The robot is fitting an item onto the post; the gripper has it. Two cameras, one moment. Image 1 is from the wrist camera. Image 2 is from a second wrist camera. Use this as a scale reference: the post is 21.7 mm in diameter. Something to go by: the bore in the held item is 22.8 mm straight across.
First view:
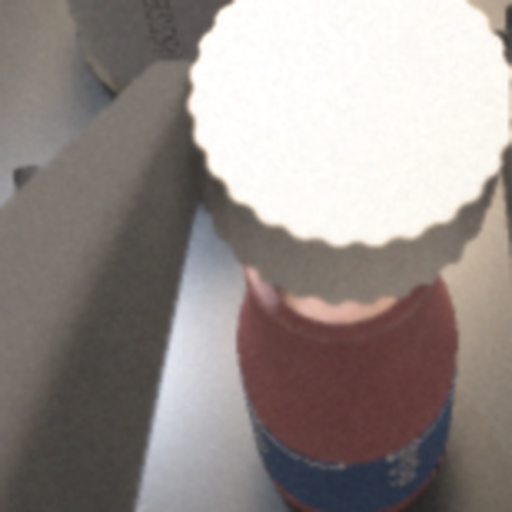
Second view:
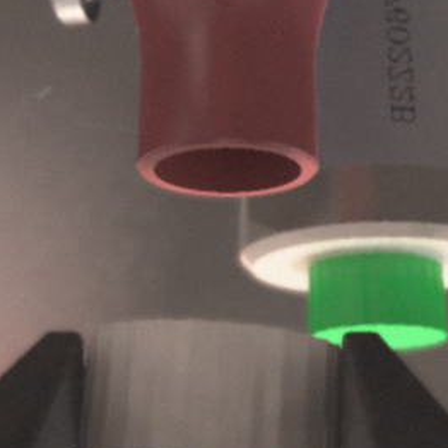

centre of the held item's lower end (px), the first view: [347, 157]
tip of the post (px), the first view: [341, 239]
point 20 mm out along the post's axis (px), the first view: [336, 155]
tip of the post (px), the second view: [227, 171]
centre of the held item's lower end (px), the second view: [216, 344]
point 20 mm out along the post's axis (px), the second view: [226, 340]
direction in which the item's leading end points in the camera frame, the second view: [0.07, -0.93, 0.37]
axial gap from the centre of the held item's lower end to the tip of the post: 20.6 mm
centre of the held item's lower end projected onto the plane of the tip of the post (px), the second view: [218, 170]
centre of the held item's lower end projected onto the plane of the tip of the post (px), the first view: [351, 244]

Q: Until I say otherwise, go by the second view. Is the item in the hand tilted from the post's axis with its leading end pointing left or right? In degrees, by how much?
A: right, 4 degrees

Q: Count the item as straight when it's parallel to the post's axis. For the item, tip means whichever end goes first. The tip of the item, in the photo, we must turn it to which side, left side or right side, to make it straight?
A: left

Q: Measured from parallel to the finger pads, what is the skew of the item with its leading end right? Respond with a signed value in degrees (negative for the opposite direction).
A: 4

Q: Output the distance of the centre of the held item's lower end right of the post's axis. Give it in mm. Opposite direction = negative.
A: -1.1

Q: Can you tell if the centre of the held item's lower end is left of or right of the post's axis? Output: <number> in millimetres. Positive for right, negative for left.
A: -1.1
